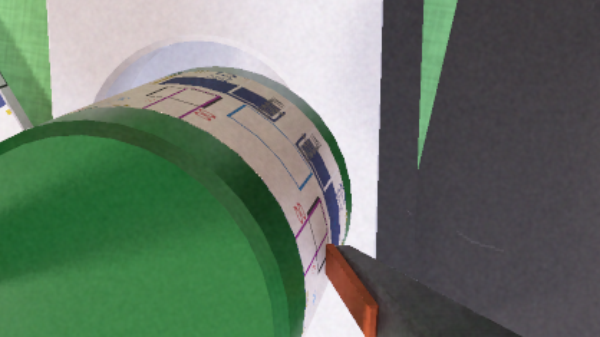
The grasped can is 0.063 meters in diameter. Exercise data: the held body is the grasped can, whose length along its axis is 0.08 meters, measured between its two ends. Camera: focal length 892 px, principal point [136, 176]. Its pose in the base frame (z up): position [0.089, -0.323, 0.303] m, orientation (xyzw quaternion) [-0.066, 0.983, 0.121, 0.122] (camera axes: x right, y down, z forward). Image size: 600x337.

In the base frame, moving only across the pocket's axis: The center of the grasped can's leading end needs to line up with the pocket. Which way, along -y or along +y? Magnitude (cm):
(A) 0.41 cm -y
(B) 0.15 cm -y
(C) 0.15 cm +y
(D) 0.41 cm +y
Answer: C

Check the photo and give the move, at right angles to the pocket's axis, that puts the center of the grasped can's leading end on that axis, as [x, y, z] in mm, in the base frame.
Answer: [14.6, 1.5, 0.0]

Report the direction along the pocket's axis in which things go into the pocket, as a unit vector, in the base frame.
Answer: [0.00, 0.00, -1.00]

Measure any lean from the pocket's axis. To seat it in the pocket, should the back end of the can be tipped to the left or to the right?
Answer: right

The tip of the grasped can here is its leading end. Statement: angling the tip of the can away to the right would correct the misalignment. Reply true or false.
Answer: false

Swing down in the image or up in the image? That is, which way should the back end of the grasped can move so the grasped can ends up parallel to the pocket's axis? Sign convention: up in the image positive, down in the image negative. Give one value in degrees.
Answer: 0.4
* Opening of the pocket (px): [197, 153]
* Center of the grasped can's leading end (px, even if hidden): [219, 195]
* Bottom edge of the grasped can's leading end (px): [217, 310]
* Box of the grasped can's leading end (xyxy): [106, 75, 343, 311]
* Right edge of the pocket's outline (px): [310, 159]
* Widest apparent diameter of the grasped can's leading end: 245 px
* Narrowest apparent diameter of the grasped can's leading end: 228 px
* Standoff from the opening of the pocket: 4.71 cm
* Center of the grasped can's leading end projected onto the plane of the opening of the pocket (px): [246, 156]
